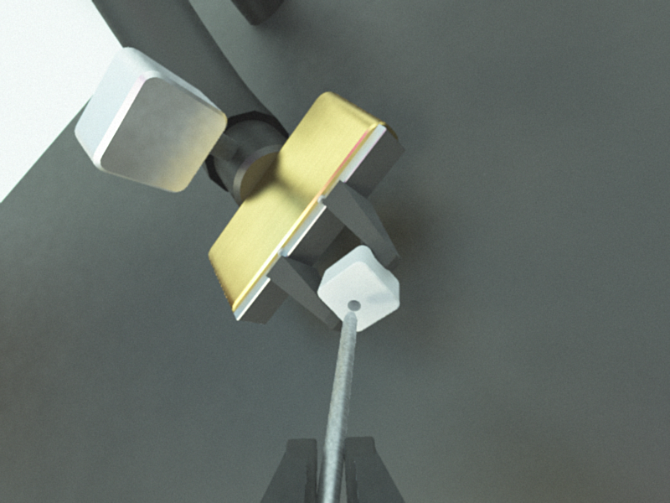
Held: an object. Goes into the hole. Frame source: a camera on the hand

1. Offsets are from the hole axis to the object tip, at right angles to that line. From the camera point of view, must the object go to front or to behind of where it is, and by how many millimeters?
To behind, 1.2 mm

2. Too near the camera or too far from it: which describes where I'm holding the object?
Too near the camera.

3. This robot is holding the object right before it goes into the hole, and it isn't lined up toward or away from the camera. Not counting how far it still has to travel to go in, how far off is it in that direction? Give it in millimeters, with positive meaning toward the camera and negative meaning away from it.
+1.2 mm

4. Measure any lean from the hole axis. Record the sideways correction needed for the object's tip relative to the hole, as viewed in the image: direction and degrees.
Right, 2°

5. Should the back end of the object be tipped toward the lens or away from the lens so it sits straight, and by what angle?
Toward the lens, 2°

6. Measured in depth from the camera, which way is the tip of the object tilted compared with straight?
Toward the camera
